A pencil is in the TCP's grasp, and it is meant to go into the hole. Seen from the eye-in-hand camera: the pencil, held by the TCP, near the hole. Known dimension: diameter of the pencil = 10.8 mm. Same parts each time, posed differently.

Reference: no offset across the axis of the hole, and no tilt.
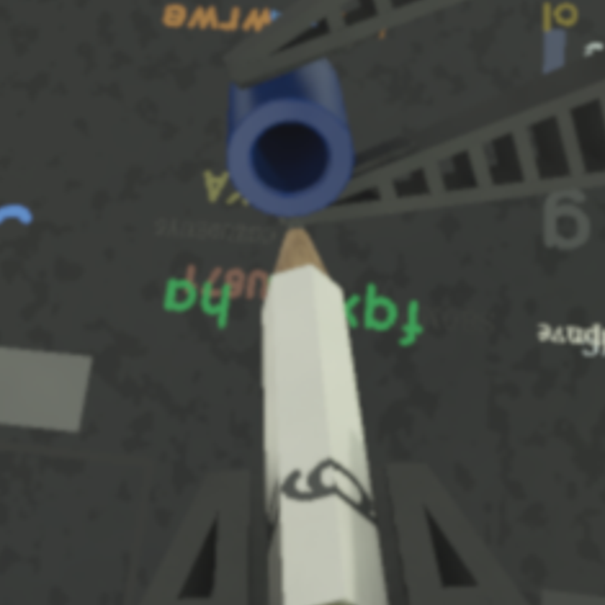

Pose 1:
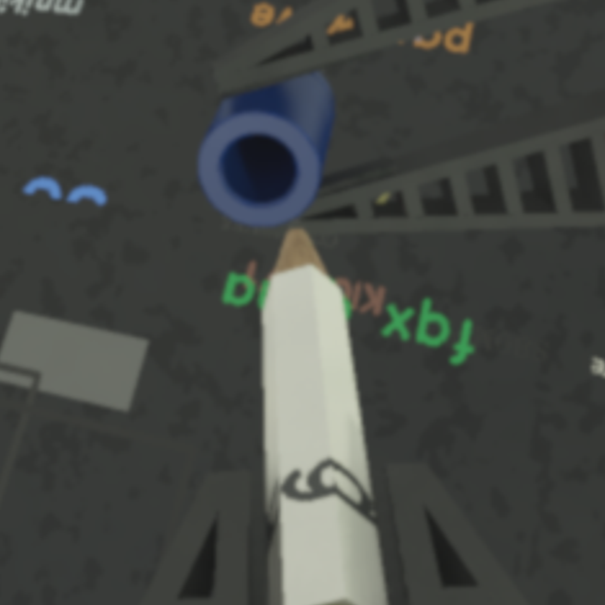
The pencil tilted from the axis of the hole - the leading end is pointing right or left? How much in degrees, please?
Left, 8°
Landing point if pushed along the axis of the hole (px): (312, 152)

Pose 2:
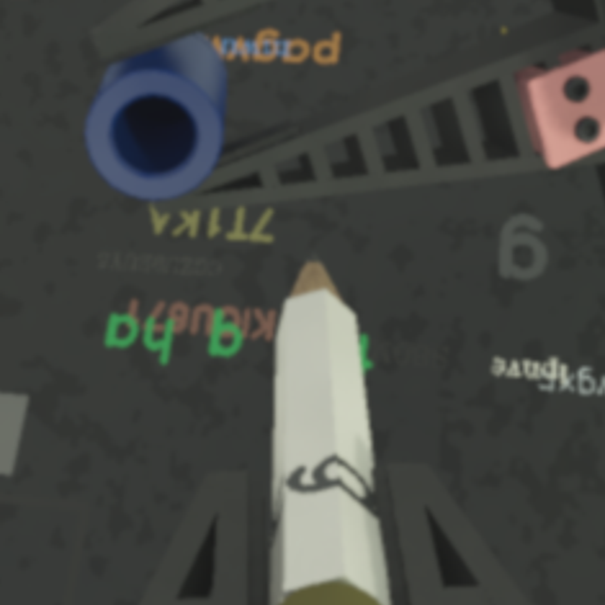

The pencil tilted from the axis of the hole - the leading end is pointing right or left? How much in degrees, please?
Right, 2°
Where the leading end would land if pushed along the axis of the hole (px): (309, 228)

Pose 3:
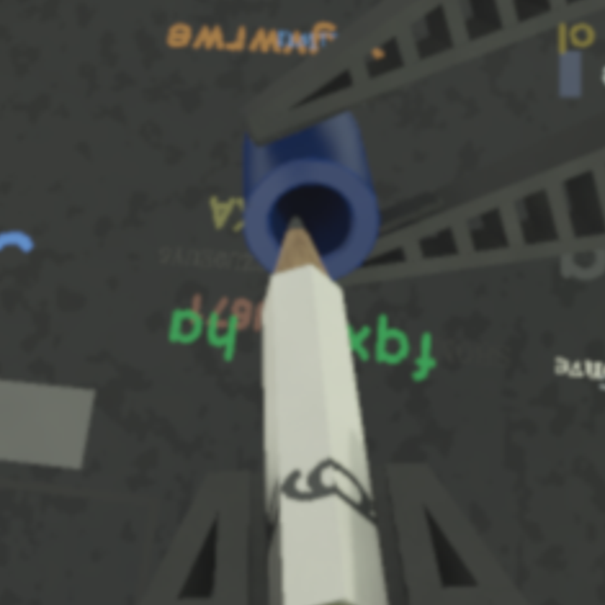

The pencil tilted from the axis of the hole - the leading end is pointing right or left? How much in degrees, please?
0°
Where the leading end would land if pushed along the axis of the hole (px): (293, 198)

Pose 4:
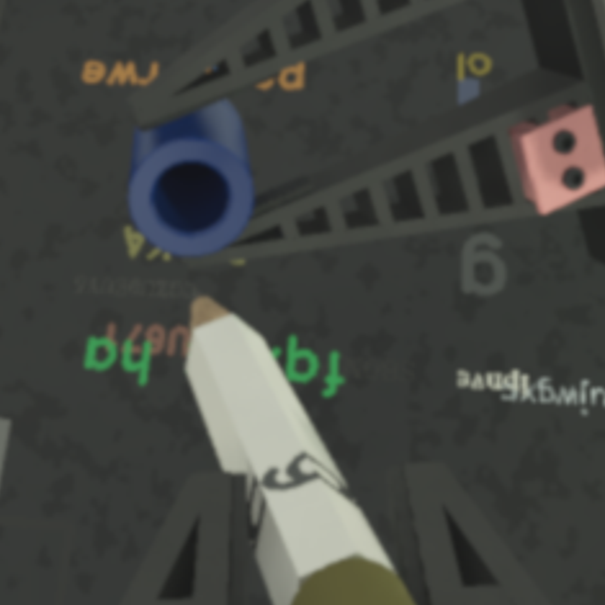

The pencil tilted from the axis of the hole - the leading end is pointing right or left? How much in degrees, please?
Left, 8°
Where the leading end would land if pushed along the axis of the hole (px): (194, 224)
